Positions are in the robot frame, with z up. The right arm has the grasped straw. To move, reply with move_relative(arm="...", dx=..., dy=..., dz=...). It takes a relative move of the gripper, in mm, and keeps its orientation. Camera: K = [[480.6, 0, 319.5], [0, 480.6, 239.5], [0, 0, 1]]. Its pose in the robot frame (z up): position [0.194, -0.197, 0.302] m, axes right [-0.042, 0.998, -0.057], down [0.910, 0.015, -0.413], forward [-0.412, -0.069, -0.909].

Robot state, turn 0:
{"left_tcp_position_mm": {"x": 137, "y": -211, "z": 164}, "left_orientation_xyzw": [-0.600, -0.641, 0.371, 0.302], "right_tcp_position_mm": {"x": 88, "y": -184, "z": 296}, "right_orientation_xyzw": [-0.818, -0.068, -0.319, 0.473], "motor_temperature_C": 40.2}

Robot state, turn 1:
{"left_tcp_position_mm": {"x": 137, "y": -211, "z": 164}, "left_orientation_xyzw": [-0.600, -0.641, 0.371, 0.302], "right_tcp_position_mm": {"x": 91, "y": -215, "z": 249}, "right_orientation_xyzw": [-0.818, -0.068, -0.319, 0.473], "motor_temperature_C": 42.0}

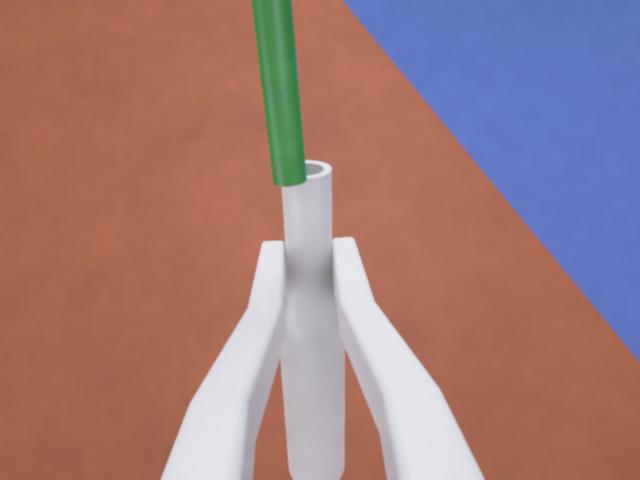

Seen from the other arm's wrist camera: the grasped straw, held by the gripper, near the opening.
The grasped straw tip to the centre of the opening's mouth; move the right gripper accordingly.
move_relative(arm="right", dx=-10, dy=3, dz=-9)
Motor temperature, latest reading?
42.0 C
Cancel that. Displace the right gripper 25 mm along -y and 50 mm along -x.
move_relative(arm="right", dx=-50, dy=-25, dz=0)
